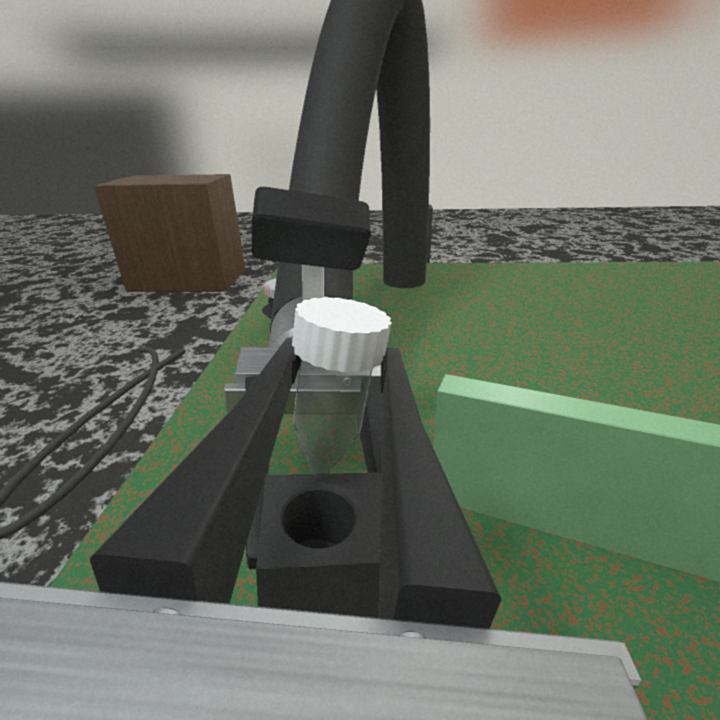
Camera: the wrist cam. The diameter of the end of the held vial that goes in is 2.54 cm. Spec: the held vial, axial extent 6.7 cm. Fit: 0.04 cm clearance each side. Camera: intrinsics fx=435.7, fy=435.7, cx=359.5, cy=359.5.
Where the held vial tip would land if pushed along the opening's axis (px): (319, 477)
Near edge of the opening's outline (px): (317, 546)
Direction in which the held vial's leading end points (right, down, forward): [-0.16, 0.89, 0.43]
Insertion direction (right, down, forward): [-0.09, 0.87, 0.49]
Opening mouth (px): (319, 515)
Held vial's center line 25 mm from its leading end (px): (327, 419)

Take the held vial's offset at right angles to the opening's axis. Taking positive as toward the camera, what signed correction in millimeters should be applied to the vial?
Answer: +19 mm
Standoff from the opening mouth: 3 mm
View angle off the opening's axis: 41°
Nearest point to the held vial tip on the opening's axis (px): (319, 510)

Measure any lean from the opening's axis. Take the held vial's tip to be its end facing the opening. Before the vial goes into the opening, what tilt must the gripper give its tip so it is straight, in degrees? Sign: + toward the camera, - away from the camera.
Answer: -4°

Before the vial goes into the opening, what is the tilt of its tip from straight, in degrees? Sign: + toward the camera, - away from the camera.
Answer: +4°
